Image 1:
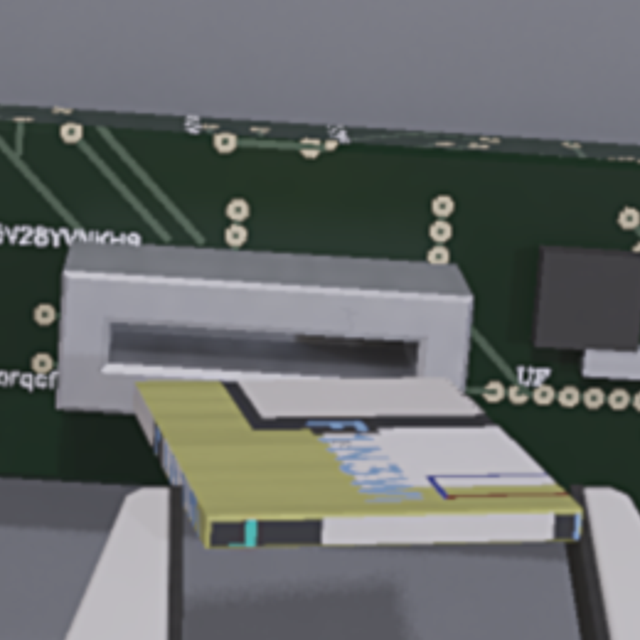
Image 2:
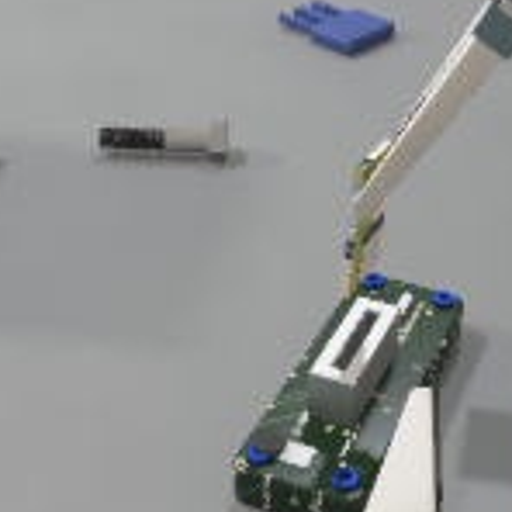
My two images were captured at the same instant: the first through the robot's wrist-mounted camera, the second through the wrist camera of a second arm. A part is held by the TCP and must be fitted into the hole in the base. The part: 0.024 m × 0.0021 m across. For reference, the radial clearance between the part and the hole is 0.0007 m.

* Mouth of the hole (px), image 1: [263, 354]
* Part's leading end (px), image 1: [291, 392]
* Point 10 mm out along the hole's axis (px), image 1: [266, 384]
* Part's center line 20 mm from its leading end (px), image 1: [352, 472]
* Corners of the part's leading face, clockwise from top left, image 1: [133, 380], [447, 377], [445, 404], [132, 407]
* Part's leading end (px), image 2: [358, 278]
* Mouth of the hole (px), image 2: [357, 338]
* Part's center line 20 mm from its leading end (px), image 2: [369, 201]
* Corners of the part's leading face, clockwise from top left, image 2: [369, 259], [377, 261], [346, 299], [338, 297]
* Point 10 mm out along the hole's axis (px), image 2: [359, 305]
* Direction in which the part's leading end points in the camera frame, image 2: [-0.14, 0.89, 0.44]
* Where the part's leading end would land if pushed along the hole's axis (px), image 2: [354, 333]
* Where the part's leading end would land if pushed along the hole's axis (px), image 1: [284, 341]
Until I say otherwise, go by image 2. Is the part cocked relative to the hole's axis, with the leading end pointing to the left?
Yes
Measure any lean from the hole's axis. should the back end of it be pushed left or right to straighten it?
left
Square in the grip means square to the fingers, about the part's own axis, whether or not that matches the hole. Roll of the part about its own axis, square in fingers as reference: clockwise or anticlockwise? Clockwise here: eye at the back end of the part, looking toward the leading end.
Clockwise
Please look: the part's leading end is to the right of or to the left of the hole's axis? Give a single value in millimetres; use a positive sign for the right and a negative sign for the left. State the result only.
-1
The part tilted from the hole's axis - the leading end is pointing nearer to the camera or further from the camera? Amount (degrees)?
9° nearer
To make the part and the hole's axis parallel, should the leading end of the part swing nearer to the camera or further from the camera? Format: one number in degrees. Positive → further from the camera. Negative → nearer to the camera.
9
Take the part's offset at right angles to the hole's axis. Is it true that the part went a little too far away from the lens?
Yes
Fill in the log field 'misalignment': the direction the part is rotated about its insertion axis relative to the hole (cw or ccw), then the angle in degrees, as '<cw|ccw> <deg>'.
ccw 2
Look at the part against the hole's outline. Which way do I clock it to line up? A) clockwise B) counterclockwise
A
